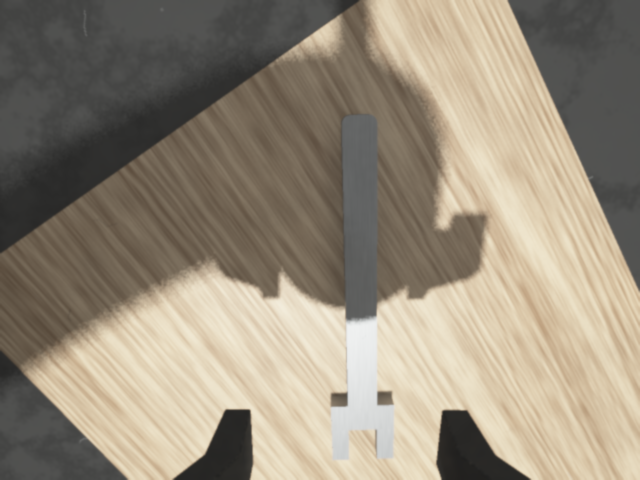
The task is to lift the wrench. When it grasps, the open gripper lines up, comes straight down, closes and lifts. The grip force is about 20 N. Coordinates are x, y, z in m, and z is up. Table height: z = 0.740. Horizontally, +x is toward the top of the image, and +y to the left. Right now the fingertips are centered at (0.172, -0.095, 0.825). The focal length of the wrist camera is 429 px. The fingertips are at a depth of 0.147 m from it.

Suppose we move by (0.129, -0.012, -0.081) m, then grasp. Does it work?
No

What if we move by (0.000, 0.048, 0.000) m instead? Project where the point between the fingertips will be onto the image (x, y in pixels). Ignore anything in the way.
(204, 438)
